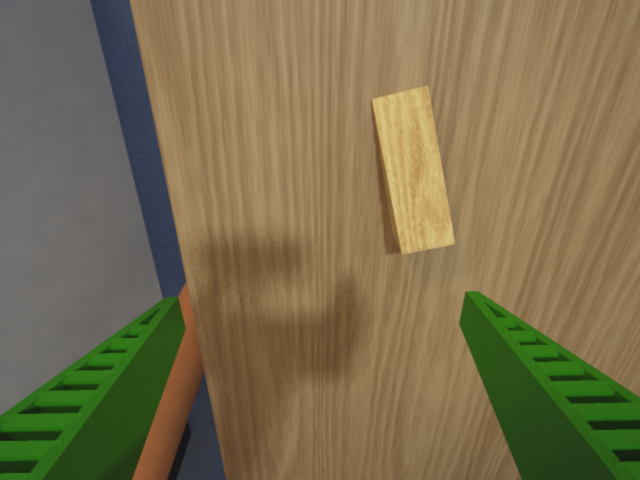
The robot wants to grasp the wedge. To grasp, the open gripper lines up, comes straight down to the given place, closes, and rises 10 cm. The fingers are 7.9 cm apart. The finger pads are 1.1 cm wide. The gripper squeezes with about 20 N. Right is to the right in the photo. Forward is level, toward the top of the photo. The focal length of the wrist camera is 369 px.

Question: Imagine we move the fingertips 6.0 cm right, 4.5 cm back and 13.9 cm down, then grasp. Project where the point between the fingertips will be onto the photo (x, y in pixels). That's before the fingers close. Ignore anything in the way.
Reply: (407, 231)

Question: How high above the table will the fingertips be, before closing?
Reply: 1.3 cm

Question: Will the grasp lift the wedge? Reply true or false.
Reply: true

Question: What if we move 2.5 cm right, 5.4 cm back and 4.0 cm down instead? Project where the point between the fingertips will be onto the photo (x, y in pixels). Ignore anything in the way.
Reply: (376, 349)

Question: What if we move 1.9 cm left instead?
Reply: (255, 310)
